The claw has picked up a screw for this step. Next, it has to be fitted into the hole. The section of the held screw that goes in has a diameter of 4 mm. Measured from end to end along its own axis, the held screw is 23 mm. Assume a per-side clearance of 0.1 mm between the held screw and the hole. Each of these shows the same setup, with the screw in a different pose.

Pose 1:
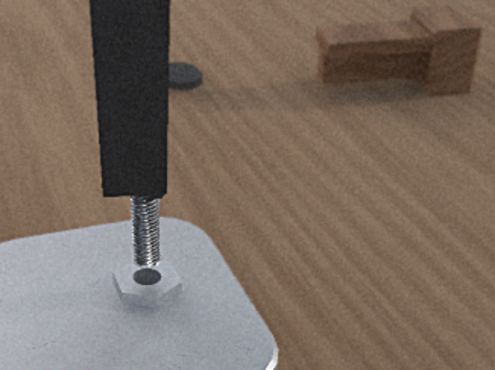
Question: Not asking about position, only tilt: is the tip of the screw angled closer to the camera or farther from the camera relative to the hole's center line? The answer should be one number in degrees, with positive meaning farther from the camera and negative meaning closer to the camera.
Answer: 0
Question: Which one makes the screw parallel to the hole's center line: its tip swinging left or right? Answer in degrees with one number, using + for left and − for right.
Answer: 0
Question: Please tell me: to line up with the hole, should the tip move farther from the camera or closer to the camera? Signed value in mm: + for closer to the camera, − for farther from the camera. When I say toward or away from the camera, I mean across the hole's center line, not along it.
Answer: 0.0
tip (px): (146, 260)
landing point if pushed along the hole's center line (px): (146, 276)
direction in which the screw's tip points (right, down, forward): [0.08, 0.88, 0.48]

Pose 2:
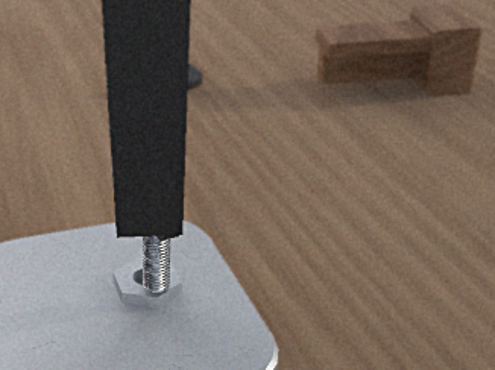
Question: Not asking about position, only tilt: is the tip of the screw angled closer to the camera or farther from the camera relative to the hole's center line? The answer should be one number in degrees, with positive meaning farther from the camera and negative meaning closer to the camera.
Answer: 9
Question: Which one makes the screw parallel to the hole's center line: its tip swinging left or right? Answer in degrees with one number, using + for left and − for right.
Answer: -1
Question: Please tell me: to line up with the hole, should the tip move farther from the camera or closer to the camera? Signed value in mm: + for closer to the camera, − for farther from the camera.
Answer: -2.2
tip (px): (156, 283)
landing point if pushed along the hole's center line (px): (156, 285)
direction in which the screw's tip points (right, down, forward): [0.07, 0.79, 0.61]

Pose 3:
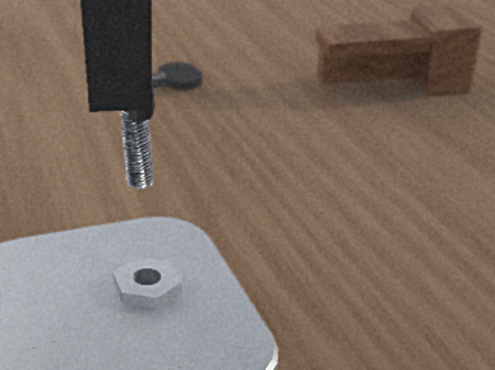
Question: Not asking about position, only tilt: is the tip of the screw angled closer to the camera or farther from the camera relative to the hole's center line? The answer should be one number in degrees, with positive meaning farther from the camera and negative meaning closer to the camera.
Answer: 4
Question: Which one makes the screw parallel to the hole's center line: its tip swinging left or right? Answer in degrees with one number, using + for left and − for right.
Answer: 3
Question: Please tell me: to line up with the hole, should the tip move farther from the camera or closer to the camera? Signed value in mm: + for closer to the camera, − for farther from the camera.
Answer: 8.3
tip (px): (140, 182)
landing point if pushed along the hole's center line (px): (142, 244)
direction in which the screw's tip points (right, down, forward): [0.13, 0.83, 0.53]

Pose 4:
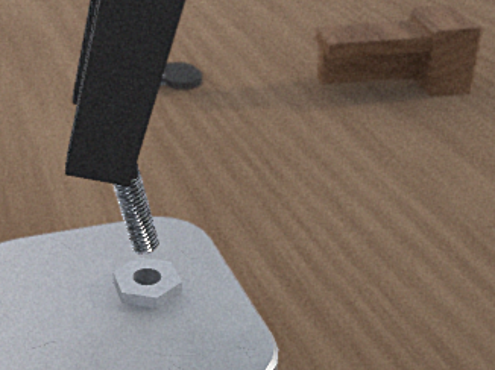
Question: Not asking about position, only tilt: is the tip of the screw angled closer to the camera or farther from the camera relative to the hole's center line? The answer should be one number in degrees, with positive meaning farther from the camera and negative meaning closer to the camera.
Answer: -1
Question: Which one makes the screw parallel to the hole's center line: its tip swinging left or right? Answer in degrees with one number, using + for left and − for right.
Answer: 12
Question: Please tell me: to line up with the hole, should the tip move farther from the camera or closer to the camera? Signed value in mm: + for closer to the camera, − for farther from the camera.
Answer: -3.2
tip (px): (146, 246)
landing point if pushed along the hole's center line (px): (147, 290)
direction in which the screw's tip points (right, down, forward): [0.28, 0.86, 0.42]

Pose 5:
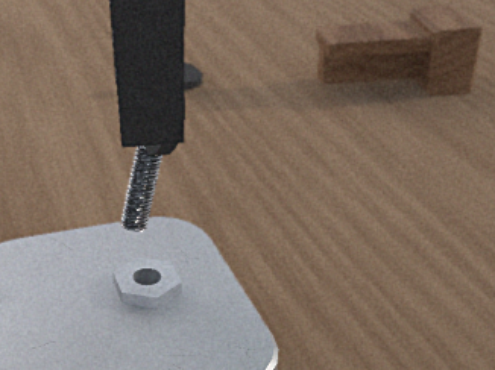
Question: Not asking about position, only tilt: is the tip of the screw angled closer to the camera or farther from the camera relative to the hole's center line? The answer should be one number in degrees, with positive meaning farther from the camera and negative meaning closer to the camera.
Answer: -9
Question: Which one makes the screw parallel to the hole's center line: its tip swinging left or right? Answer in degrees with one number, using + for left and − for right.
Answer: -13
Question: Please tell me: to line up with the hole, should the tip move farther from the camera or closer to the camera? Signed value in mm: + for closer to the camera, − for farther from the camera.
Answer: 2.8
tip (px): (133, 226)
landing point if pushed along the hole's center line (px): (134, 265)
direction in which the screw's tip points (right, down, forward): [-0.16, 0.92, 0.35]

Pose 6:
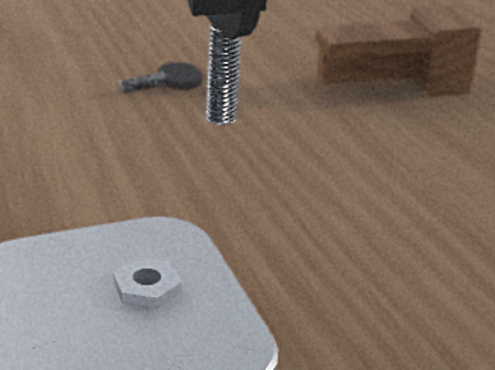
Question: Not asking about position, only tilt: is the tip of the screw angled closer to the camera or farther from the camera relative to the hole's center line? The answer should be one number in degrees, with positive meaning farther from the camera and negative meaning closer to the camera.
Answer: 1
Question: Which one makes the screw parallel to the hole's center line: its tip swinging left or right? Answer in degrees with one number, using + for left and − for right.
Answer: -2
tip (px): (220, 118)
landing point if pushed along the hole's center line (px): (217, 277)
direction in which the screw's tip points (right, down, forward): [0.05, 0.87, 0.50]

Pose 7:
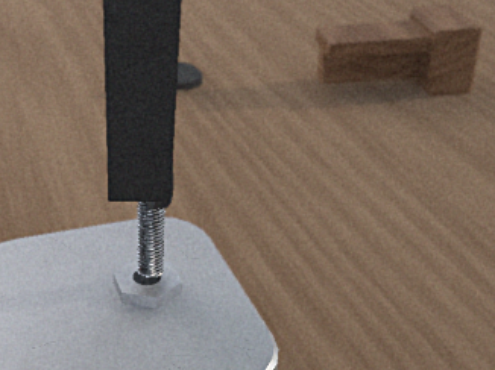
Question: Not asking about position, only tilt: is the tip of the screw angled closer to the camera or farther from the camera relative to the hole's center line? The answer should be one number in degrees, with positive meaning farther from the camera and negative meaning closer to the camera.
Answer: -2
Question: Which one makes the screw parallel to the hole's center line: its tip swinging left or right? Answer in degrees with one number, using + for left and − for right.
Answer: -2
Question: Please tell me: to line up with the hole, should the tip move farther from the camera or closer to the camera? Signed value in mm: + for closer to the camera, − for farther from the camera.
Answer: 1.1
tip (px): (150, 270)
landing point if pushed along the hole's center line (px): (150, 272)
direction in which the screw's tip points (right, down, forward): [0.04, 0.90, 0.44]

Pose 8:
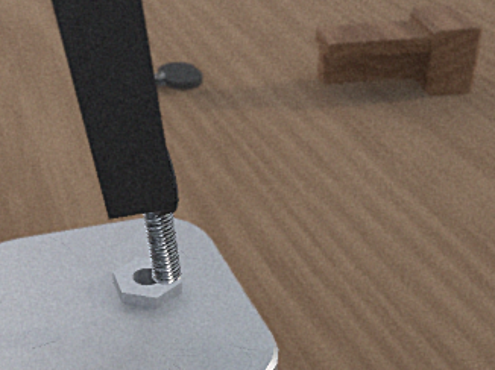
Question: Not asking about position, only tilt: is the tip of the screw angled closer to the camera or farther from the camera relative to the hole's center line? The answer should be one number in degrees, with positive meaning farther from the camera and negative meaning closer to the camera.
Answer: 1
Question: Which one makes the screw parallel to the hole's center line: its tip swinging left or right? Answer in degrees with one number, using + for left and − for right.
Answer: 6
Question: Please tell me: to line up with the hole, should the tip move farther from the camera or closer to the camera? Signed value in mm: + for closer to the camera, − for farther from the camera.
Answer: -6.8
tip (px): (167, 276)
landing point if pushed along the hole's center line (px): (167, 305)
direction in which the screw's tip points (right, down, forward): [0.18, 0.86, 0.48]
